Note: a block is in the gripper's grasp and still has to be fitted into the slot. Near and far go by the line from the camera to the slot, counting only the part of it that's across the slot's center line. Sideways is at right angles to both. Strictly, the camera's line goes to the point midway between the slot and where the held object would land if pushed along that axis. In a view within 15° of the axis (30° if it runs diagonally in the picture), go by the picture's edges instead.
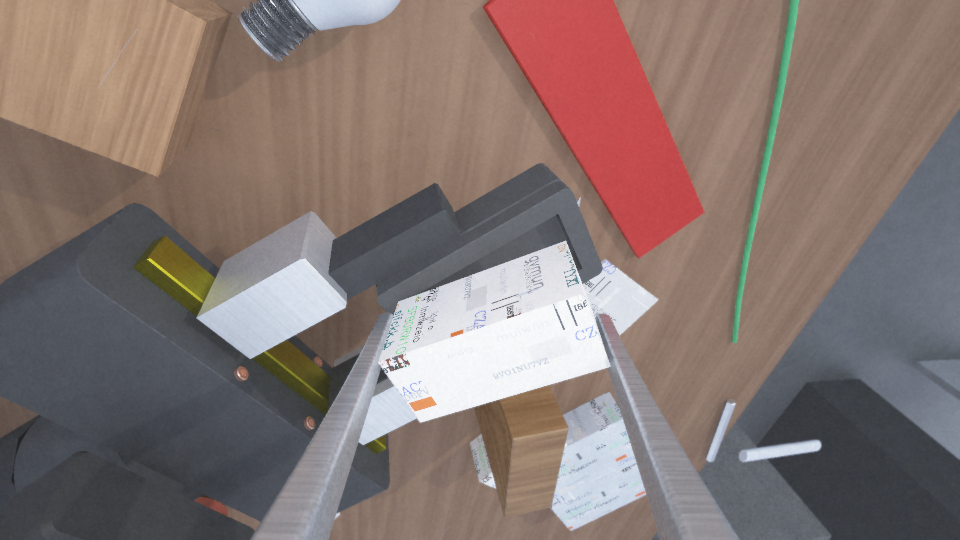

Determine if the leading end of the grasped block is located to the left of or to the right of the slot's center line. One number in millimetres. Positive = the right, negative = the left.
-3

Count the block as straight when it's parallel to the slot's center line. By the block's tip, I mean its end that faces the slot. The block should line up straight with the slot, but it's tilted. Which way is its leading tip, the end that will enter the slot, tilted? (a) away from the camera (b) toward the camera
a

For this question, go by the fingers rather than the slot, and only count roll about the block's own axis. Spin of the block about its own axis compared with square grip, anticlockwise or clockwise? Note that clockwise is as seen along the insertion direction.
anticlockwise

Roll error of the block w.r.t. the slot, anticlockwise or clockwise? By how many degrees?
clockwise, 4°

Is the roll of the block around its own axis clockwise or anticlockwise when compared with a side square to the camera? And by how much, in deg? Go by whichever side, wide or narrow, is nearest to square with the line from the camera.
anticlockwise, 23°

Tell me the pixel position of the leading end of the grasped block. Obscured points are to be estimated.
(493, 301)

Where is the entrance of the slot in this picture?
(496, 284)

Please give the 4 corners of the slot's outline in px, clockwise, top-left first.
(403, 302), (558, 213), (582, 268), (441, 347)

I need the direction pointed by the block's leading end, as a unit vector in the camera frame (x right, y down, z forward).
[0.03, -0.49, 0.87]

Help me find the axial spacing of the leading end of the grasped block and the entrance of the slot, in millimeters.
8 mm

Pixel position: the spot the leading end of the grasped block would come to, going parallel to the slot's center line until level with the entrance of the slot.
(487, 287)

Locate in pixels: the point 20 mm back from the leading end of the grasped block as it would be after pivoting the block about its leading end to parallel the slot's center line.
(512, 344)
